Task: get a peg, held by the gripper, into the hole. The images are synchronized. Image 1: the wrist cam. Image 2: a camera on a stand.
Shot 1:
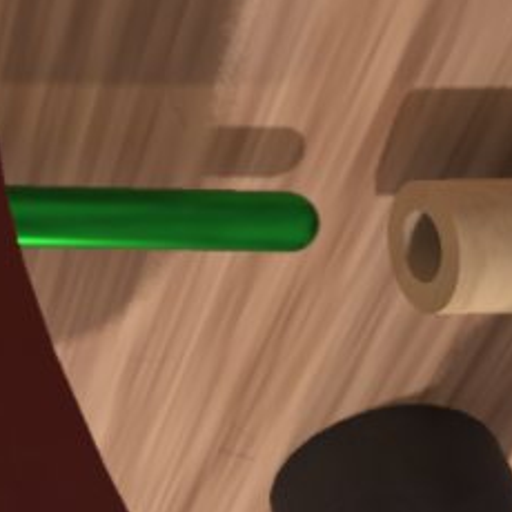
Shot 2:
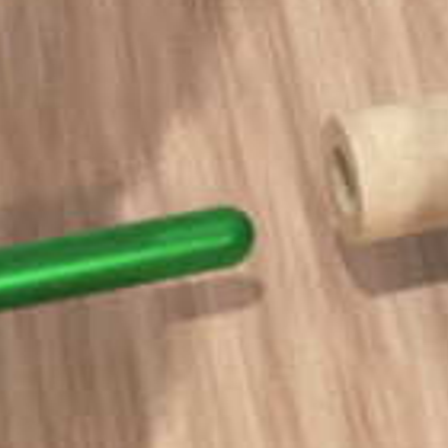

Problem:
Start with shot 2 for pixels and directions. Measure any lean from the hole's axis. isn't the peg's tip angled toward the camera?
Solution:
yes
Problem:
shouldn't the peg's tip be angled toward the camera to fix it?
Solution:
no
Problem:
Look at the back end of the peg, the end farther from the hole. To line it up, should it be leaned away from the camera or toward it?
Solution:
Toward it
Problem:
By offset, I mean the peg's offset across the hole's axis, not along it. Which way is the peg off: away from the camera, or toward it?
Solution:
away
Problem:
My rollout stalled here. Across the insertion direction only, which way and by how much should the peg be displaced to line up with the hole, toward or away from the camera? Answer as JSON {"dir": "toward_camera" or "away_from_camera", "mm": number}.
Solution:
{"dir": "toward_camera", "mm": 3.1}
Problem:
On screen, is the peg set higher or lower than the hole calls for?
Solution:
lower
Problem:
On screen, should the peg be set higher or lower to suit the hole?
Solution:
higher
